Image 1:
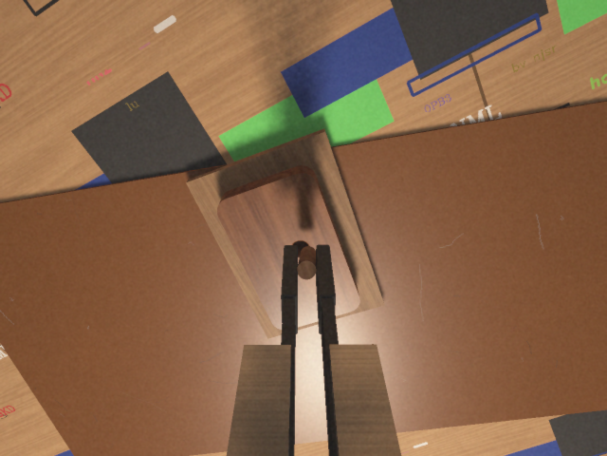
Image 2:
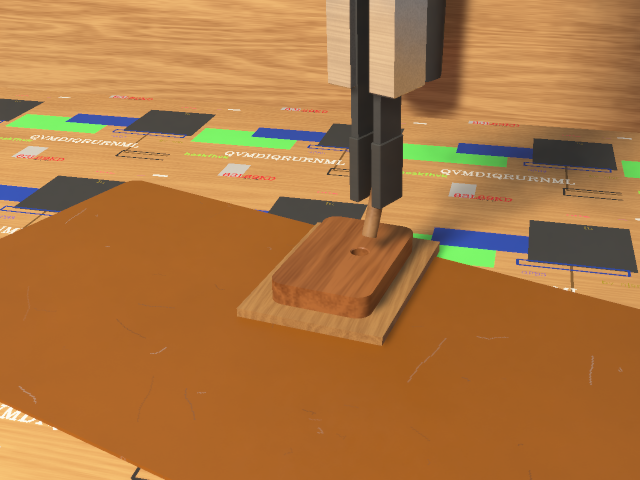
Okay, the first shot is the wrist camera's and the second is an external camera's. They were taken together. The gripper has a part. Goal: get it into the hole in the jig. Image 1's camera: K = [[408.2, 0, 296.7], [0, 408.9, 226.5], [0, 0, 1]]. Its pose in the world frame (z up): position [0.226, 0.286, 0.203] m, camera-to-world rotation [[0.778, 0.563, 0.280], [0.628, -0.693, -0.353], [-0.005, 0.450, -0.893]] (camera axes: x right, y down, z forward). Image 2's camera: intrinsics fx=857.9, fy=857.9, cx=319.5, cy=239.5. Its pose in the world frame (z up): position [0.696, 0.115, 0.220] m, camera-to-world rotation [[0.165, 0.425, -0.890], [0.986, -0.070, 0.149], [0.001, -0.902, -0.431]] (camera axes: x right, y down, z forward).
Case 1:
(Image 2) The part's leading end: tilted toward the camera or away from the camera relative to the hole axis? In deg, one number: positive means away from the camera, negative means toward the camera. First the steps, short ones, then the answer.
Leading end at (369, 236)
10 mm back along its center line: (372, 217)
If it were straight, that would be at (369, 218)
The difference has a component of 2.2 px away from the camera
At about 0.77 px/mm, that's 2.2 / 0.77 = 2.9 mm
Its rear end leans asin(2.9 / 10) = 17° that way, so its leading end points toward the camera
=> -17
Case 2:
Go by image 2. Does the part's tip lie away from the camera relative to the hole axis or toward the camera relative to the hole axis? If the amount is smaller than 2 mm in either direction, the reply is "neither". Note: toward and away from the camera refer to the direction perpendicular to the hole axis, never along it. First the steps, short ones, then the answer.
Image 2: leading end at (369, 236), hole at (359, 251)
Image 1: leading end at (308, 253), hole at (300, 249)
Let g be the gap along the axis, d the offset away from image 2's camera, and s the offset to the right in image 2
s ≈ 4.7 mm
In image 2 it looks 8.2 mm out along the axis: 0.9 g + 0.44 d = 8.2
In image 1 it looks 2.5 mm out along the axis: 0.5 g - 0.69 d - 0.53 s = 2.5
Solving: g = 9.3 mm, d = -0.5 mm
=> neither
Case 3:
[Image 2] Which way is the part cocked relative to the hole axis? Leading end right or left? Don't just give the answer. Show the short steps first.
Leading end at (369, 236)
10 mm back along its center line: (372, 217)
If it were straight, that would be at (369, 218)
The difference has a component of 3.2 px right
At about 1.9 px/mm, that's 3.2 / 1.9 = 1.7 mm
Its rear end leans asin(1.7 / 10) = 10° that way, so its leading end points left
=> Left
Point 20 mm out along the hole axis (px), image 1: (300, 269)
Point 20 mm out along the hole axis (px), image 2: (360, 217)
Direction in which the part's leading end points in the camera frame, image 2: [-0.19, 0.97, 0.16]
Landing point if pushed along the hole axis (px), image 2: (368, 252)
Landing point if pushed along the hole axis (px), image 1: (308, 244)
